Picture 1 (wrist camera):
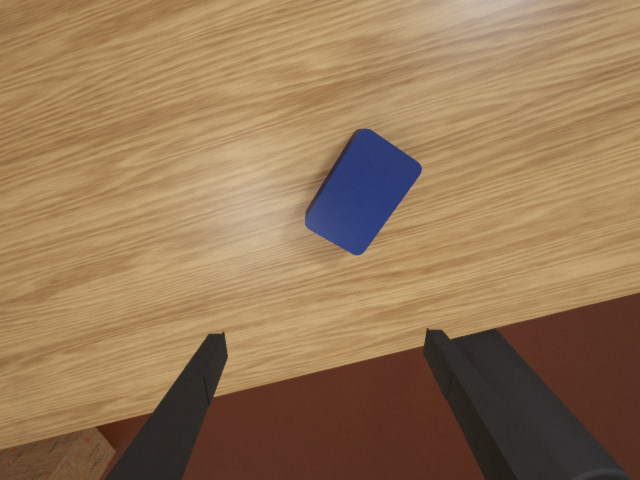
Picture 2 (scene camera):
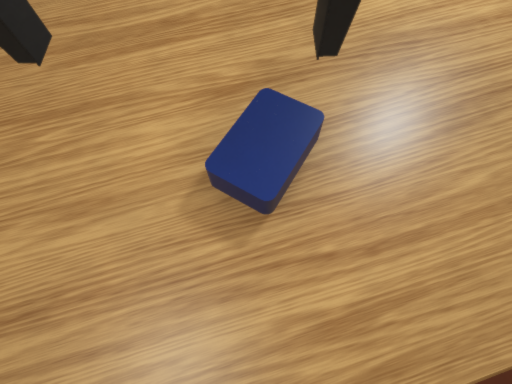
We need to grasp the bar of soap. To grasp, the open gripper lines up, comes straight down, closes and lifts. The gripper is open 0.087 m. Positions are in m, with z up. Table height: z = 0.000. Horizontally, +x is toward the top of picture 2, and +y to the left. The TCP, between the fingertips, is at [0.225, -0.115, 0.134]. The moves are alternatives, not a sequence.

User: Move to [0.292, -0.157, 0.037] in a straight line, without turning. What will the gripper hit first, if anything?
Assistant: Nothing

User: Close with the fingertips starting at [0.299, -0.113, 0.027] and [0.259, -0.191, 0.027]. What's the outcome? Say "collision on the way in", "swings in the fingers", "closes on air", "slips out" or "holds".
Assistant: closes on air

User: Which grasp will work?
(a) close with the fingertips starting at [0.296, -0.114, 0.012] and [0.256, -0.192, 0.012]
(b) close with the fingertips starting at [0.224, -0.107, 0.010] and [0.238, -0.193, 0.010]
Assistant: (a)

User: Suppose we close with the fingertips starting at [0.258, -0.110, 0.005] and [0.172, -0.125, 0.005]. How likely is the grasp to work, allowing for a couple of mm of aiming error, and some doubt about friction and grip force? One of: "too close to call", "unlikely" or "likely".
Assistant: unlikely

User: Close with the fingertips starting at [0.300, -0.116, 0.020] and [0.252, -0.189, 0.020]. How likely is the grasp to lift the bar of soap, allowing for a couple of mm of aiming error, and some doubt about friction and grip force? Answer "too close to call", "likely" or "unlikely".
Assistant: likely

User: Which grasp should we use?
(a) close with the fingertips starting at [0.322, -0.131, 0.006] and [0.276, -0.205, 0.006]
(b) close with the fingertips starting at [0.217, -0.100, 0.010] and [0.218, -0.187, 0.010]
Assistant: (a)

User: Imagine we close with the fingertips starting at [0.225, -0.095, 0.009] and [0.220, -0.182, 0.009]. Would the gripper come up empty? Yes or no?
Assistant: Yes

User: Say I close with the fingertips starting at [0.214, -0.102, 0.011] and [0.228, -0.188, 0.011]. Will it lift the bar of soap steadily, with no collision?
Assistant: No.
